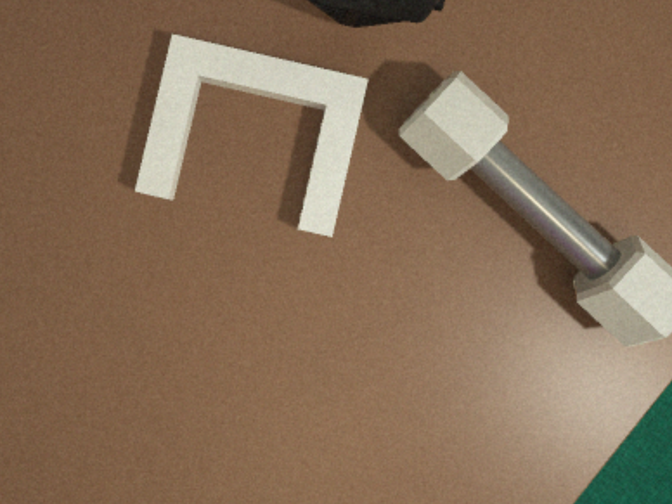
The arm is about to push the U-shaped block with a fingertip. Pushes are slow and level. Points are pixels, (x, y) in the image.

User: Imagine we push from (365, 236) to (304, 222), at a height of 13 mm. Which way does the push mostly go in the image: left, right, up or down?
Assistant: left

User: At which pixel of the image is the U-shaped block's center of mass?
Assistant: (256, 119)

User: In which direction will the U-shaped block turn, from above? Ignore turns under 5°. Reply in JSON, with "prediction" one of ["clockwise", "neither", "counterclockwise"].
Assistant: {"prediction": "clockwise"}
